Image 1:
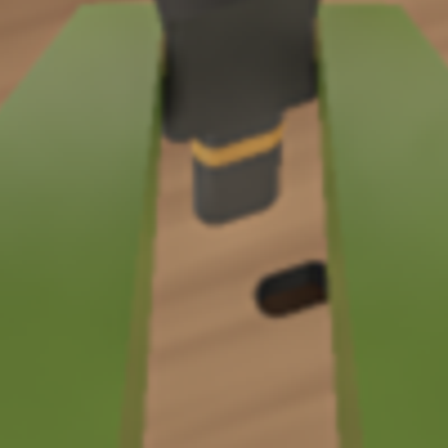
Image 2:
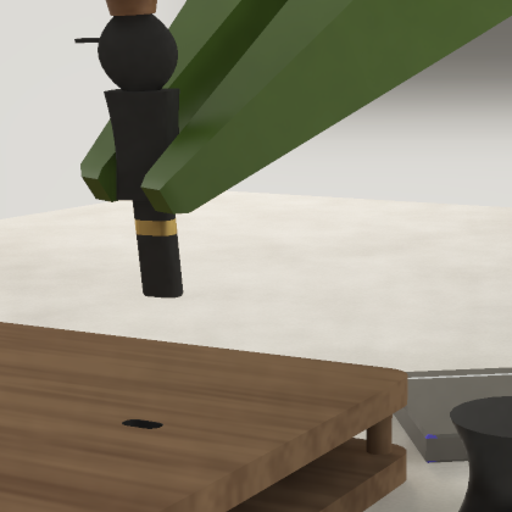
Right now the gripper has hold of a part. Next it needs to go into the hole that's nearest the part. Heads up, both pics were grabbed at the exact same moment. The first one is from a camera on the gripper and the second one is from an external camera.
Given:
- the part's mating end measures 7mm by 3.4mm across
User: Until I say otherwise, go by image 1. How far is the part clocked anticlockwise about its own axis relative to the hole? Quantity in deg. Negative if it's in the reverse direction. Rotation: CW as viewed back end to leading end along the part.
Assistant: +1

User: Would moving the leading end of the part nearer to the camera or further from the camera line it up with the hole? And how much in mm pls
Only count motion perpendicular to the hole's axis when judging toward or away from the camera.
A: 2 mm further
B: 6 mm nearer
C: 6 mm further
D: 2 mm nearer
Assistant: A

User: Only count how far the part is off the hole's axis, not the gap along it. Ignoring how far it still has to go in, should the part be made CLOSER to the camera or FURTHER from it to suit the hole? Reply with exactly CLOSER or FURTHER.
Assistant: FURTHER

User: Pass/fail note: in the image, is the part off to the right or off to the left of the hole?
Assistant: Off to the left

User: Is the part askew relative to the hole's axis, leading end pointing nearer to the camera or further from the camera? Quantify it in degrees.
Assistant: Nearer, 5 degrees

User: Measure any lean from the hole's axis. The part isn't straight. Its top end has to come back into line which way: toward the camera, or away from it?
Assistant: toward

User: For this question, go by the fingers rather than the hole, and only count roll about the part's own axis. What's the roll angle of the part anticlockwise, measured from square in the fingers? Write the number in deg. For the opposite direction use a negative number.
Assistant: +19
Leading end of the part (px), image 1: (236, 200)
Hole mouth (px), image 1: (295, 289)
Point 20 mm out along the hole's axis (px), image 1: (309, 198)
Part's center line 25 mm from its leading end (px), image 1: (240, 27)
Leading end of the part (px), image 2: (163, 294)
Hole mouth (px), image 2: (142, 424)
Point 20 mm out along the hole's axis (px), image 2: (136, 305)
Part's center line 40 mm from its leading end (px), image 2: (134, 30)
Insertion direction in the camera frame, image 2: [0.01, 0.95, 0.30]
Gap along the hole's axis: 22 mm
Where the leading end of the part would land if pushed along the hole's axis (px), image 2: (169, 429)
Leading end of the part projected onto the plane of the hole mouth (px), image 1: (227, 302)

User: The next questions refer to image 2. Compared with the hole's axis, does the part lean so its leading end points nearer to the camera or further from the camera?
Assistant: Further

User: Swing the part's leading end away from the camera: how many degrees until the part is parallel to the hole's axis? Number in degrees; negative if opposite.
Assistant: -4

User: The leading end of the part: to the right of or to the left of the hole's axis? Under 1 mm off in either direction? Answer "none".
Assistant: Right

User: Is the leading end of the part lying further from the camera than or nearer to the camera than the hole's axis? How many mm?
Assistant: Nearer, 4 mm

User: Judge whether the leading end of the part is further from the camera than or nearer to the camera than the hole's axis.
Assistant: Nearer
